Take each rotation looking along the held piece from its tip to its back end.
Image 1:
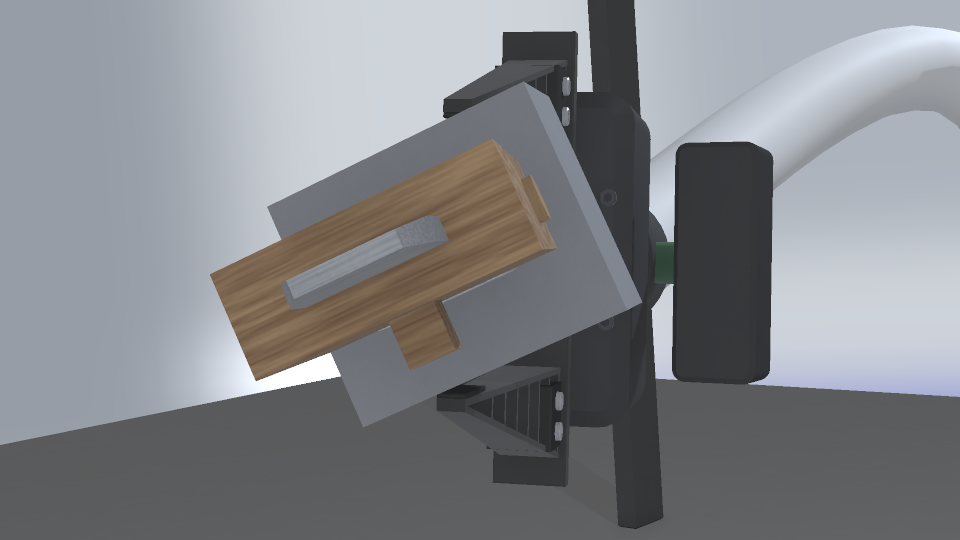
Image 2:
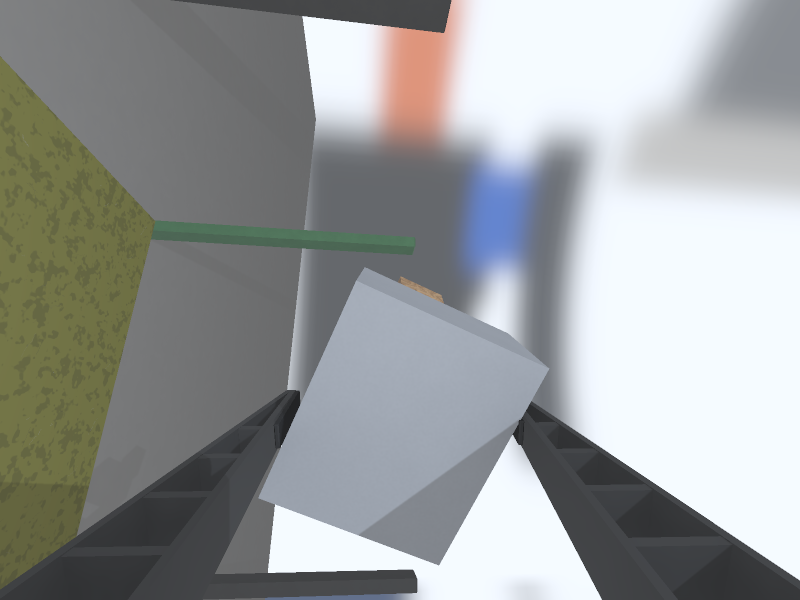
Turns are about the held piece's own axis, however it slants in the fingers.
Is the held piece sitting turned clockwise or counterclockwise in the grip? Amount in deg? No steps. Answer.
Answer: Counterclockwise, 26°
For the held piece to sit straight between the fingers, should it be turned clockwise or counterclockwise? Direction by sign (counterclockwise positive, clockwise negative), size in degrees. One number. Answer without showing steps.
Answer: -26
